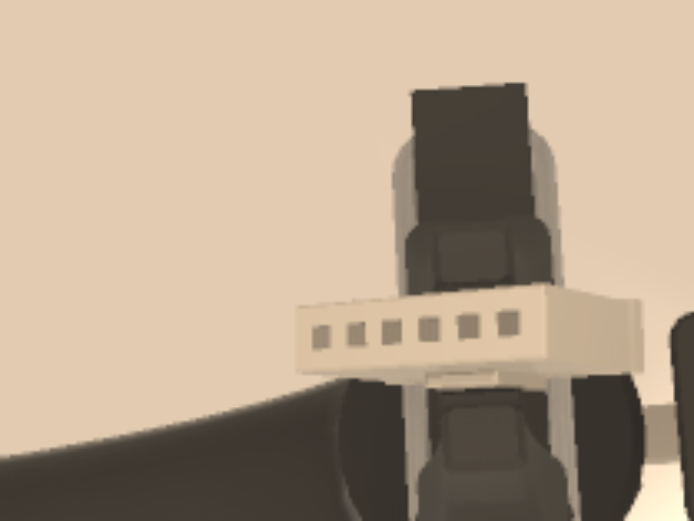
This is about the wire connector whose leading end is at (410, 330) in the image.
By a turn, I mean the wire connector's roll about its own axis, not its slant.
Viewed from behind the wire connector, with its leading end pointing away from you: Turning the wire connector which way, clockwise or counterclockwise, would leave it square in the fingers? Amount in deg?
clockwise, 3.2°
